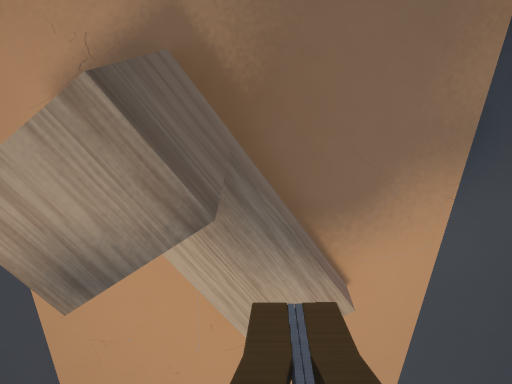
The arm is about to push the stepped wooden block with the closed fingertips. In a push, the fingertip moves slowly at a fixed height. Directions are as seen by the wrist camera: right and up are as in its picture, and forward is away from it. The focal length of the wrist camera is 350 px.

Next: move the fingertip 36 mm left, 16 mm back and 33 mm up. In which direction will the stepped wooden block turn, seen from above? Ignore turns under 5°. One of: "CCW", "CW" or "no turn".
CCW

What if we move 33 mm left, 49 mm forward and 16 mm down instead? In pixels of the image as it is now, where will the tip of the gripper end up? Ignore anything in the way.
(204, 311)

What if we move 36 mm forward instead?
(283, 282)

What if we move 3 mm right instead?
(305, 314)

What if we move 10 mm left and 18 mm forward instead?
(259, 295)

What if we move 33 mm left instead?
(179, 314)

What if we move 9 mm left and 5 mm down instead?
(262, 332)

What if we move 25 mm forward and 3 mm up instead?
(286, 281)
